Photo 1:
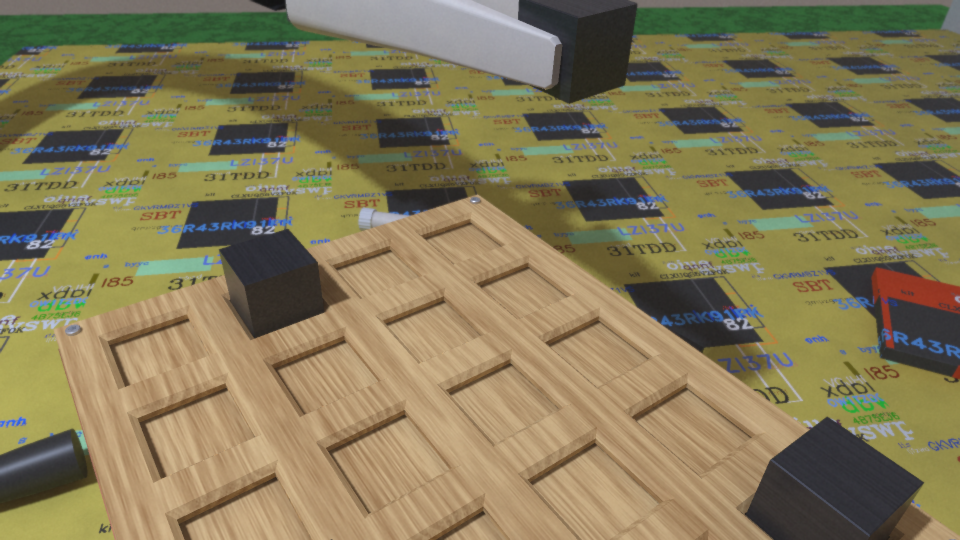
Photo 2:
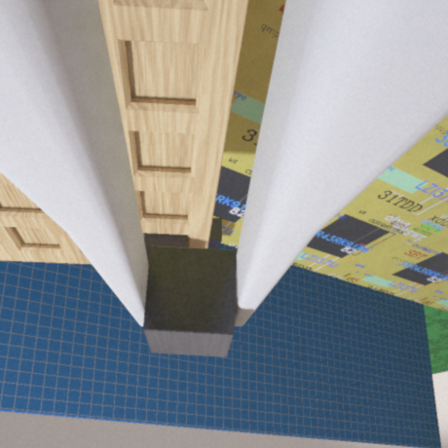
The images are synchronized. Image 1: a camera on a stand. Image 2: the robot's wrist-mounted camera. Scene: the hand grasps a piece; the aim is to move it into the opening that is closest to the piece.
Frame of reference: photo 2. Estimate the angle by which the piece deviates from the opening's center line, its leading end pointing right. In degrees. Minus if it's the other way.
2
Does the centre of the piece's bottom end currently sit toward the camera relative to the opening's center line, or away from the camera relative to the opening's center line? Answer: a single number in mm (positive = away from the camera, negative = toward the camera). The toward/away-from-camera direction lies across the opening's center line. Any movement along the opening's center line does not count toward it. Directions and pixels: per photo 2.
-1.7
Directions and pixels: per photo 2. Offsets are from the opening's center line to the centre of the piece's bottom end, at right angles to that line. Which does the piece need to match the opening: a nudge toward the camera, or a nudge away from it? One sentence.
It needs a nudge away from the camera.
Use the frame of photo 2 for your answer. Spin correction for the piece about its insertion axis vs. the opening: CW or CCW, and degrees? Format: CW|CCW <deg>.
CW 3
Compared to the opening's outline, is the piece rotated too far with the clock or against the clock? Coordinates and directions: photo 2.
against
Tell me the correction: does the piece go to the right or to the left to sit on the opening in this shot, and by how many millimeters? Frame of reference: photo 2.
To the left, 13.4 millimeters
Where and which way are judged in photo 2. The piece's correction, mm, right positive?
-13.4 mm
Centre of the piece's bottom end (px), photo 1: [569, 82]
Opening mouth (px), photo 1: [523, 285]
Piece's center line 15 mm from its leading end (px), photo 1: [574, 37]
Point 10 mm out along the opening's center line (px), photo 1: [525, 263]
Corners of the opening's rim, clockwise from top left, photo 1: [476, 279], [528, 258], [572, 291], [518, 314]
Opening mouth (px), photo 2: [162, 79]
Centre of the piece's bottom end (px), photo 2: [193, 266]
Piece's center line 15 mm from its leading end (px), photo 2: [190, 310]
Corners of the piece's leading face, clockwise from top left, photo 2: [150, 245], [237, 249], [229, 284], [156, 280]
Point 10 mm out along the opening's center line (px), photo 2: [161, 101]
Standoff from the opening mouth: 77.4 mm
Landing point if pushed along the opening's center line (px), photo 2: [198, 78]
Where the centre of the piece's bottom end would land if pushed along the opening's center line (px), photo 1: [547, 272]
